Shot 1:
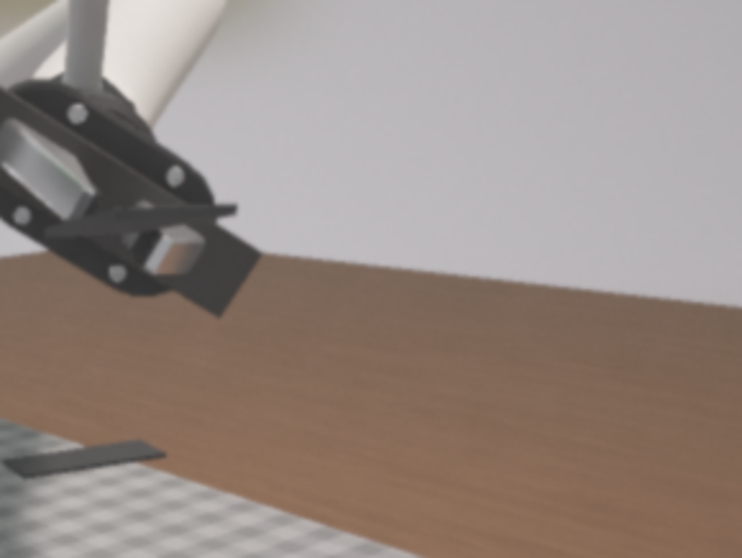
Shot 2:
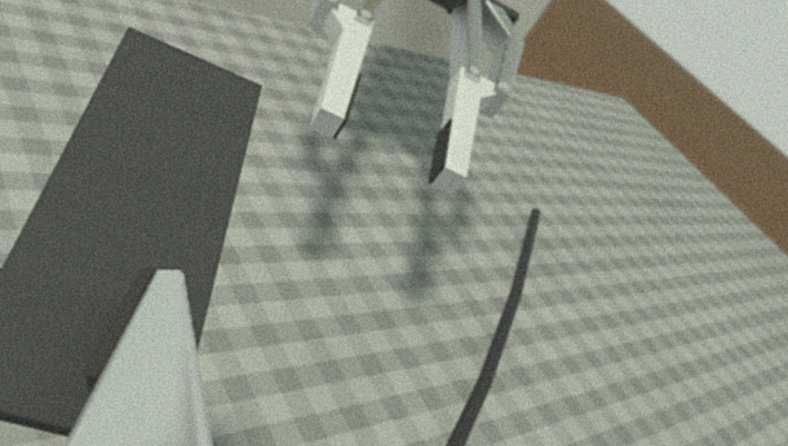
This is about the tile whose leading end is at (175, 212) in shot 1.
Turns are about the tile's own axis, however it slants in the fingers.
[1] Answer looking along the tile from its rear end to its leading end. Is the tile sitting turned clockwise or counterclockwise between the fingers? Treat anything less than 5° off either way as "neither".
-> clockwise
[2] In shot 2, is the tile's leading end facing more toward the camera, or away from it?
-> away
